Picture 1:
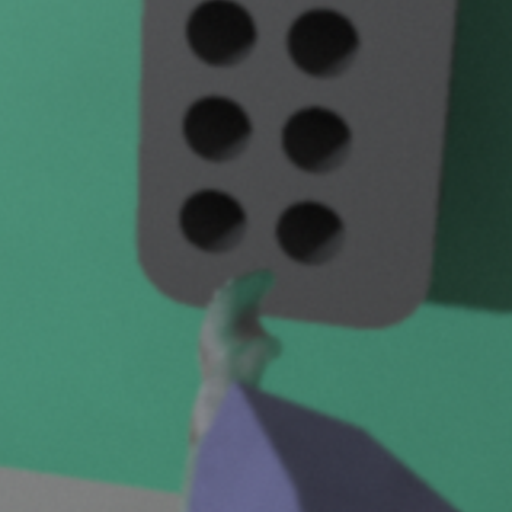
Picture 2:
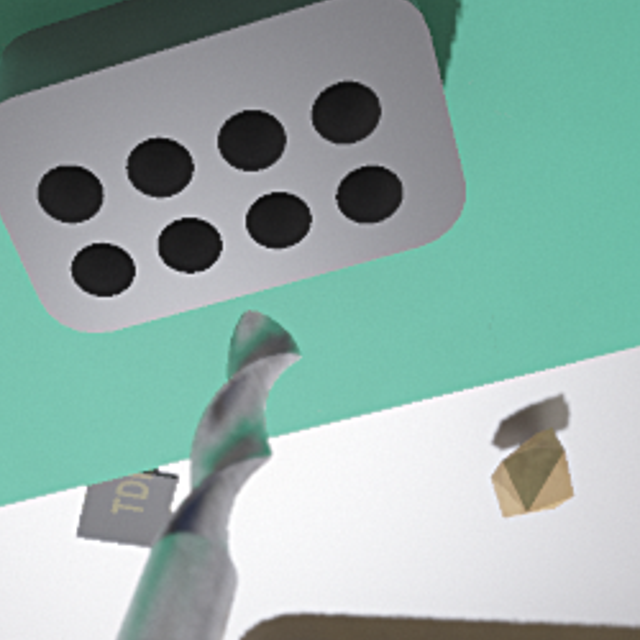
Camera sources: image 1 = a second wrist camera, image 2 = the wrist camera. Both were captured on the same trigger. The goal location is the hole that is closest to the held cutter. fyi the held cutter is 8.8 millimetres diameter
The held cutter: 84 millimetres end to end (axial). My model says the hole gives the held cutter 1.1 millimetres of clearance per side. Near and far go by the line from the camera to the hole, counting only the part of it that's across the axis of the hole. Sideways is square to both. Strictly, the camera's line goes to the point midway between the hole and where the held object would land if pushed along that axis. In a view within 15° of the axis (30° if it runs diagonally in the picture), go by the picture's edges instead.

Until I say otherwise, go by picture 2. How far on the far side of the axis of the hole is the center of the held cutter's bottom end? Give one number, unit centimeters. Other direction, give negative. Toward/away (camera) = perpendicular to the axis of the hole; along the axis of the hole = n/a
0.10

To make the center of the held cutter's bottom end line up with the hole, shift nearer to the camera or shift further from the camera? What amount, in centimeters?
nearer, 0.10 cm

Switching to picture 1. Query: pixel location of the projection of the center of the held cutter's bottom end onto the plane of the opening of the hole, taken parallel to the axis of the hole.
(310, 137)

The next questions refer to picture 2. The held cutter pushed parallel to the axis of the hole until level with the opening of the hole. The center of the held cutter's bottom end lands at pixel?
(251, 147)

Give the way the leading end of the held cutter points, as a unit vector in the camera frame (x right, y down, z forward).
[0.22, -0.41, 0.89]

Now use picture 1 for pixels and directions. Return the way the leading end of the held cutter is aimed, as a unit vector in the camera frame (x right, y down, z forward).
[-0.02, -0.13, 0.99]

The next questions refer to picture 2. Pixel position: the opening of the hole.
(251, 141)

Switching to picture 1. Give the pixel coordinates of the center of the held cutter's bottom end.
(242, 292)

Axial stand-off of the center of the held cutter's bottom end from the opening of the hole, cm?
5.16 cm

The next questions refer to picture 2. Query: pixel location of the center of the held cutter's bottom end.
(270, 334)

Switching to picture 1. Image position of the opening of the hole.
(316, 140)

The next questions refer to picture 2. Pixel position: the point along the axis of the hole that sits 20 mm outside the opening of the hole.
(258, 202)

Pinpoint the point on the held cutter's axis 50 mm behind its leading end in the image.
(184, 595)

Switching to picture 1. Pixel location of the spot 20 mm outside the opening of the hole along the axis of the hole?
(295, 191)

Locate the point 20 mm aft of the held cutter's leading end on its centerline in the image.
(241, 354)

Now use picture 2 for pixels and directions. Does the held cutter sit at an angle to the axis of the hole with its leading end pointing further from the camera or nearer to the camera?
further

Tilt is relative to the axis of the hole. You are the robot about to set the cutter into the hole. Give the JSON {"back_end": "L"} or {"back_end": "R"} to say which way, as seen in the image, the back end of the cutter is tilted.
{"back_end": "L"}

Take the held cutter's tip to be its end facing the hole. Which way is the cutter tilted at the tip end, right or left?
Right
